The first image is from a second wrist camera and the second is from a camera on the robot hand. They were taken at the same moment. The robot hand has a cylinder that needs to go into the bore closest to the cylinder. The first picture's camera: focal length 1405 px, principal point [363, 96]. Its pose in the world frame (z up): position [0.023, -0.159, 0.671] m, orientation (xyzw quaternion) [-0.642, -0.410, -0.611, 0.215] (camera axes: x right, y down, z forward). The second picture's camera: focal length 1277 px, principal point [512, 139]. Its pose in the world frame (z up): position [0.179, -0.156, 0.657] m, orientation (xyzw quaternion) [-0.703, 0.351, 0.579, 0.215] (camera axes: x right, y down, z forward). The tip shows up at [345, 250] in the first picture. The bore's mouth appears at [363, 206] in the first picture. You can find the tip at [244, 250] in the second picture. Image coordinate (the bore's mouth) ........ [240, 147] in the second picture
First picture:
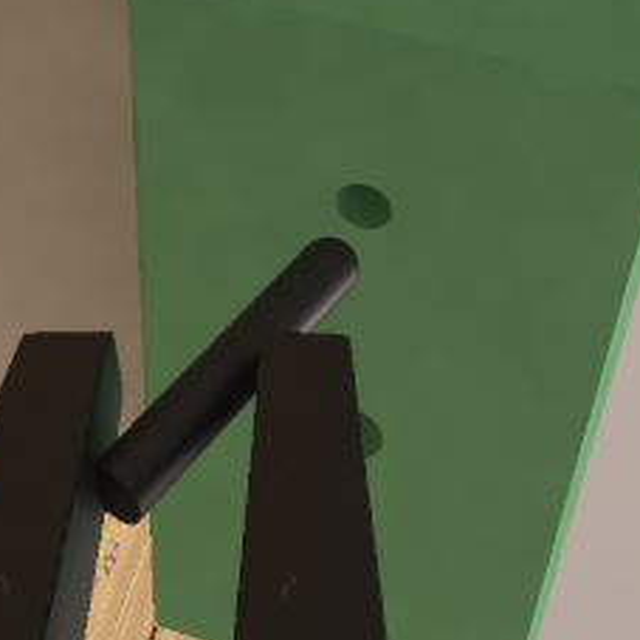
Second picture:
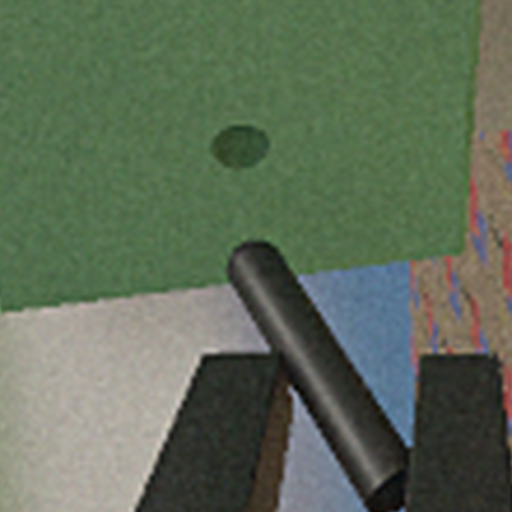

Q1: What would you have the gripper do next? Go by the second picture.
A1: Tilt the cylinder's rear end 17.4° to the left, pivoting on its tip. Shift the cylinder 0.9 mm to the right and 3.8 mm nearer to the camera. Then guide it straight in.
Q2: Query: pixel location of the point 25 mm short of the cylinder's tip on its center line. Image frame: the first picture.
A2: [135, 472]
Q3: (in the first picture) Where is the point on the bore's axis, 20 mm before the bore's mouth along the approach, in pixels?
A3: [291, 387]
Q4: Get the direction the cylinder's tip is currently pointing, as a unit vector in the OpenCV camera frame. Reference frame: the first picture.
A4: [0.54, -0.51, 0.67]
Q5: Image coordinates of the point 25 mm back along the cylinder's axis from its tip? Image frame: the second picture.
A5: [381, 468]
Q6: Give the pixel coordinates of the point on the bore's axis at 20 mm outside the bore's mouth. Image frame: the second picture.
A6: [264, 314]
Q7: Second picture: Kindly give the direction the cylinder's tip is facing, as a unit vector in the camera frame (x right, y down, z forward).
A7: [-0.52, -0.57, 0.63]
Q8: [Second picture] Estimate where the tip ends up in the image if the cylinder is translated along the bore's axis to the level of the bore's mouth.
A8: [235, 181]
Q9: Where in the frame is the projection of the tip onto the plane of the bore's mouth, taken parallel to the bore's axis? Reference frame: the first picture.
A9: [375, 175]
